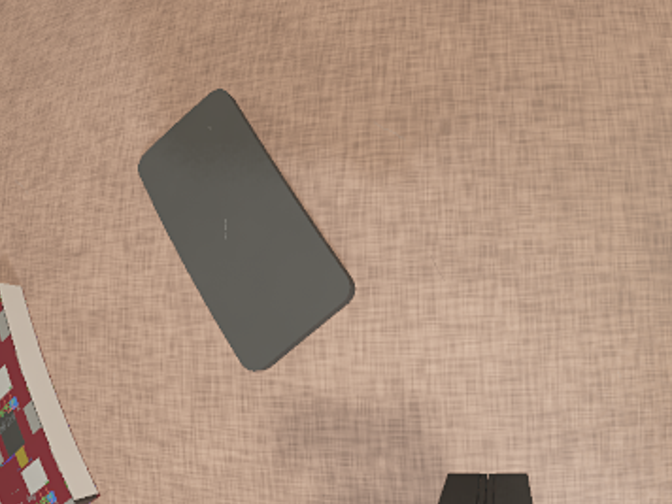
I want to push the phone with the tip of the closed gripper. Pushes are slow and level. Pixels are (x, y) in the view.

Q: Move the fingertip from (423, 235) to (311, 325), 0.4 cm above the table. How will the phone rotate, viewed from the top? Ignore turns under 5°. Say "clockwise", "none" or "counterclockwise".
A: clockwise
